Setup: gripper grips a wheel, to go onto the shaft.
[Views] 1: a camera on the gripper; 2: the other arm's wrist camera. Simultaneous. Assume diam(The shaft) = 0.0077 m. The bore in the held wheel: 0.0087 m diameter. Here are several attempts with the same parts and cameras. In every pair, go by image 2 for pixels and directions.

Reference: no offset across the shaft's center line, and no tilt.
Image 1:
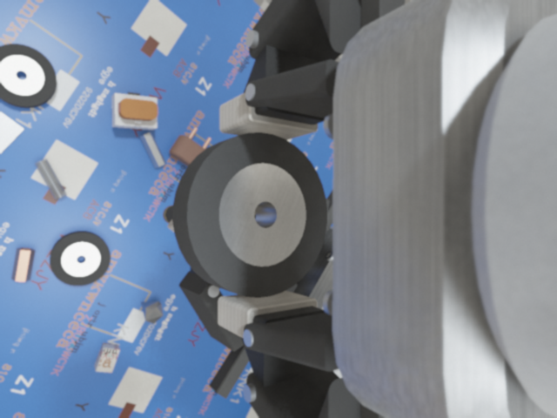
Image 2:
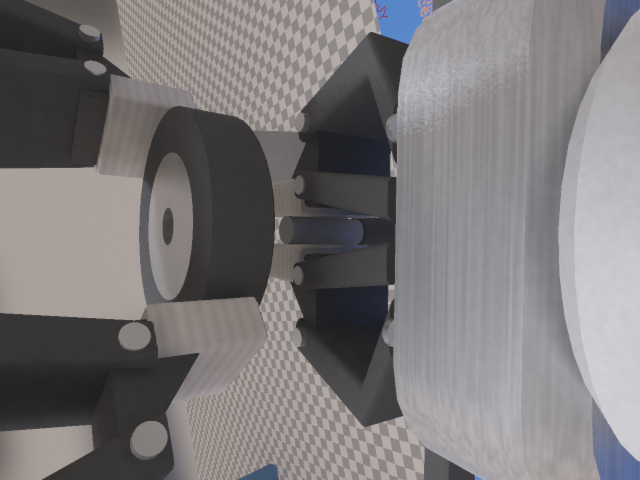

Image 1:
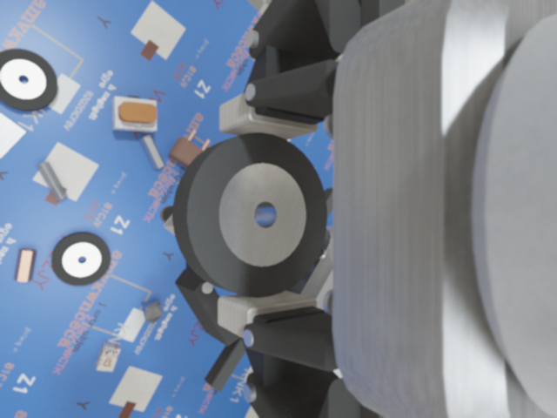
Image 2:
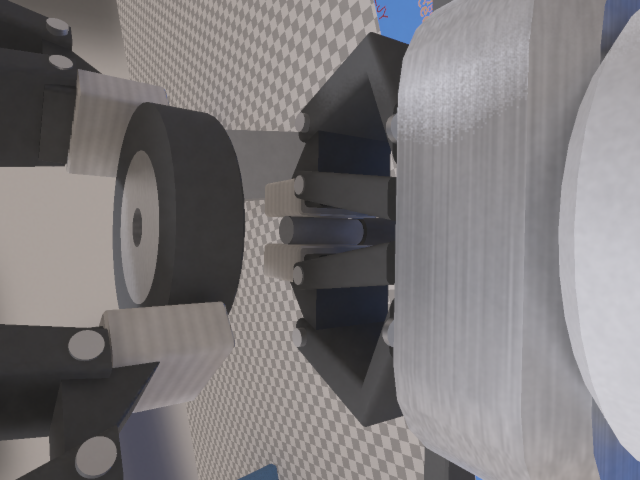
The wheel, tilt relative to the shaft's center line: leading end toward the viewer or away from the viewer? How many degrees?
away, 0.4°
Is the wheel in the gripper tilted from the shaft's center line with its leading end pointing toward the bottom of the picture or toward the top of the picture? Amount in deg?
0.0°
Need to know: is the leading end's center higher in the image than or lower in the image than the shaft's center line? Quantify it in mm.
0 mm

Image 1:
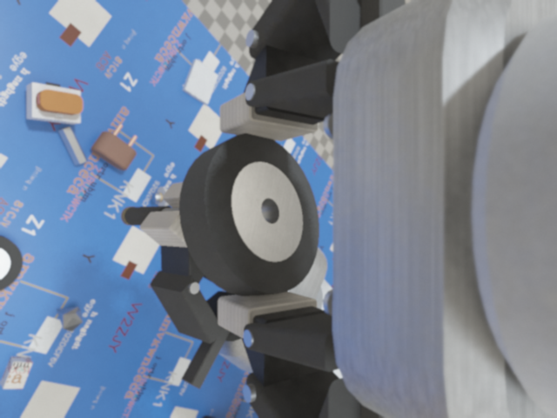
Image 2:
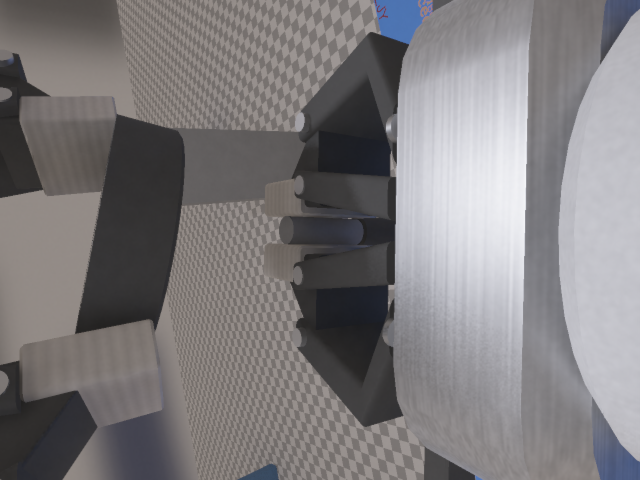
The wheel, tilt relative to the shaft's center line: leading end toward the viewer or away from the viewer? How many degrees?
toward, 7.8°
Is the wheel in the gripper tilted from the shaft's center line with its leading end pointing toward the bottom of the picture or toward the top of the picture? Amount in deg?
down, 8.7°
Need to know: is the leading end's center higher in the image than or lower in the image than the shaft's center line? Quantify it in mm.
lower, 4 mm

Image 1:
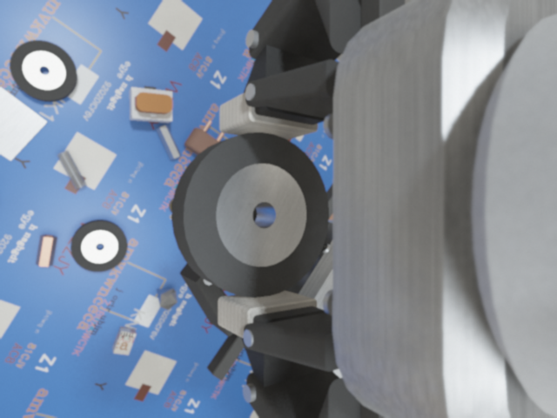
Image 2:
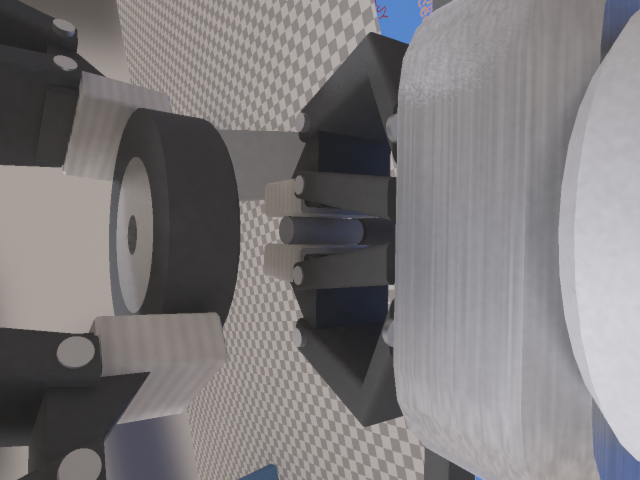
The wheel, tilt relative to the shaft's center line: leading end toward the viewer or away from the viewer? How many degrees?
0.0°
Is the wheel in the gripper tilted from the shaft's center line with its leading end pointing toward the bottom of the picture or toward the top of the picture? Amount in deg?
0.0°
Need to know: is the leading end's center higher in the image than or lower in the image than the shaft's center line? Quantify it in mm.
lower, 2 mm

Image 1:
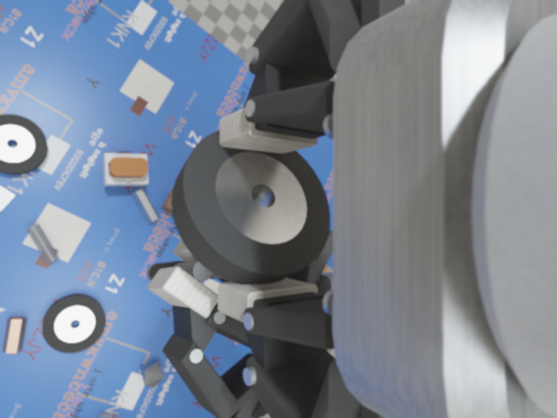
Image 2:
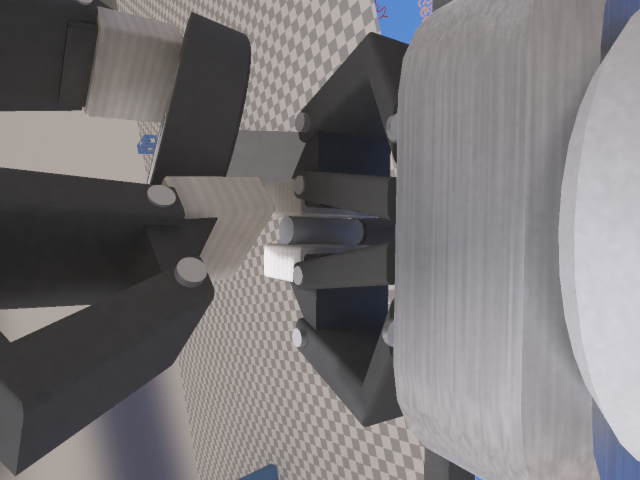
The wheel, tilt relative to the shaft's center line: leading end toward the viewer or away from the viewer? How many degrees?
toward, 12.7°
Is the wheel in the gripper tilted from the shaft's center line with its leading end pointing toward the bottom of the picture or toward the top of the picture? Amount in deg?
down, 10.2°
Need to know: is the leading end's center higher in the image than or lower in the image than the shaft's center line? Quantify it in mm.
higher, 21 mm

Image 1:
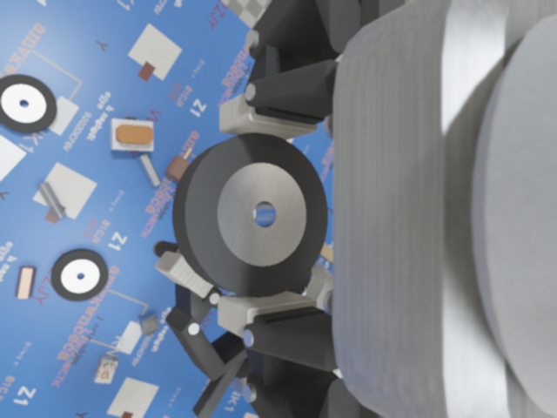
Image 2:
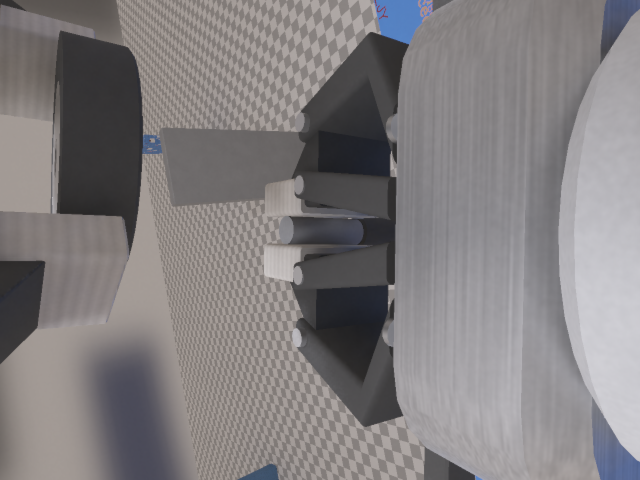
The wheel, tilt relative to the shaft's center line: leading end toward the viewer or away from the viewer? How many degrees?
toward, 2.1°
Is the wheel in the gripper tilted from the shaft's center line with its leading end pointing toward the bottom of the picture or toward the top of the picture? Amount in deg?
down, 0.2°
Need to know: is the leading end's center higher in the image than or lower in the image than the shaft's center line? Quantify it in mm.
higher, 14 mm
